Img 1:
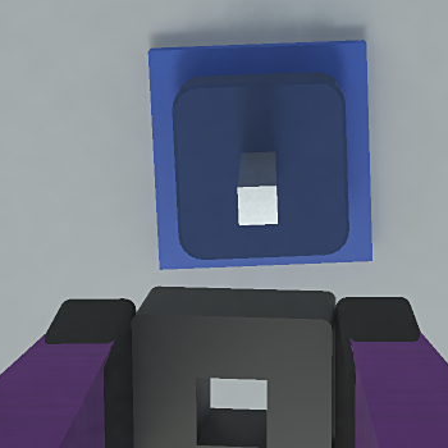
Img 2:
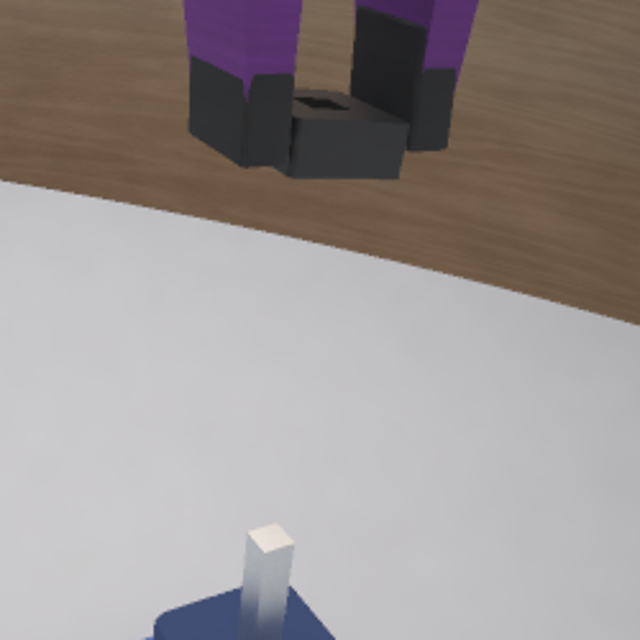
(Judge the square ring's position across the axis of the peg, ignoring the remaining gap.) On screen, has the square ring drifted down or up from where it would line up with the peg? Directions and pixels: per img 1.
Down
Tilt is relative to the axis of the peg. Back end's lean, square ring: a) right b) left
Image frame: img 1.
b
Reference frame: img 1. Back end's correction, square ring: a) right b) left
a
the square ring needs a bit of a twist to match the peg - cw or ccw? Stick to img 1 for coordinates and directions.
ccw
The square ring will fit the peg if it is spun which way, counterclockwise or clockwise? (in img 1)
counterclockwise
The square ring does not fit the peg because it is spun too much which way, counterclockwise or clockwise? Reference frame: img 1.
clockwise
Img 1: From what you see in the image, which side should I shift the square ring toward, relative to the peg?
The right
